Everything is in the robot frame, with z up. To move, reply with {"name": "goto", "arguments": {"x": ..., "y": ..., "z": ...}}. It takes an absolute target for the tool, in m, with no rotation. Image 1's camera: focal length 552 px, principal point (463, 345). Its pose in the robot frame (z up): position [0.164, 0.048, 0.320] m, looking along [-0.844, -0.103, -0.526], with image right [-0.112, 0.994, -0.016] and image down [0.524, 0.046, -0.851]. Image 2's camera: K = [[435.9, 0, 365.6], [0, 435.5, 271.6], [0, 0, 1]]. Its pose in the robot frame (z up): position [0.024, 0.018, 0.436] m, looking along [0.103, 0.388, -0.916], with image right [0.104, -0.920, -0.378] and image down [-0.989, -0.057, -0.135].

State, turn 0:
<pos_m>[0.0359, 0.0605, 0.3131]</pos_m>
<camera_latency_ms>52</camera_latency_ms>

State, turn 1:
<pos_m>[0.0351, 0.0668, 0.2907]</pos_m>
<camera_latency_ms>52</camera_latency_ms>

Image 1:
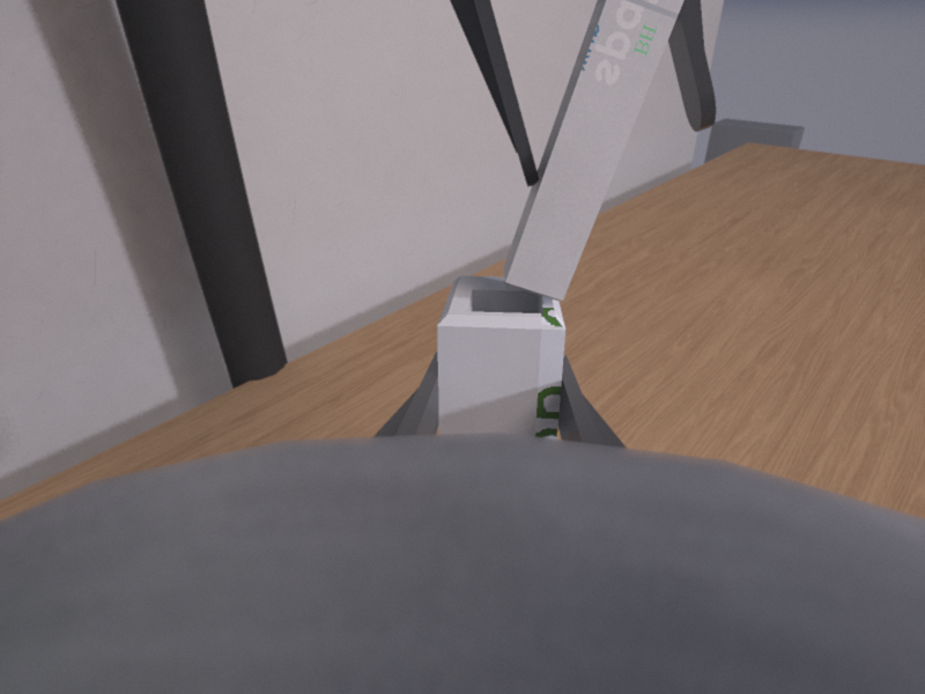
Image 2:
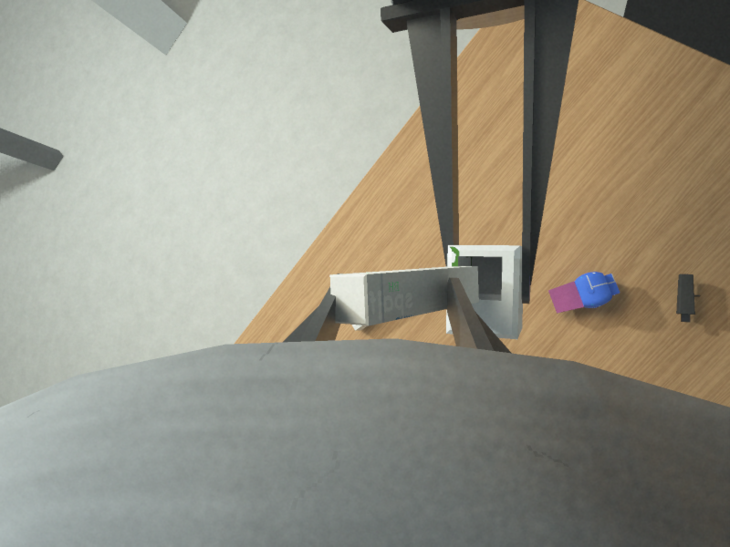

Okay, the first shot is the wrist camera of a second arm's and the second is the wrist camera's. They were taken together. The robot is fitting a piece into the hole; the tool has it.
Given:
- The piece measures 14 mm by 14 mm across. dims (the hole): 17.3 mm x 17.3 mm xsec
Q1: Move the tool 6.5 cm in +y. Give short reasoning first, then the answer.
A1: Now at [0.0351, 0.0668, 0.2907]
Move by [0.0000, 0.0650, 0.0000]
x: 0.0351 + 0.0000 = 0.0351
y: 0.0668 + 0.0650 = 0.1318
z: 0.2907 + 0.0000 = 0.2907
Answer: {"name": "goto", "arguments": {"x": 0.0351, "y": 0.1318, "z": 0.2907}}
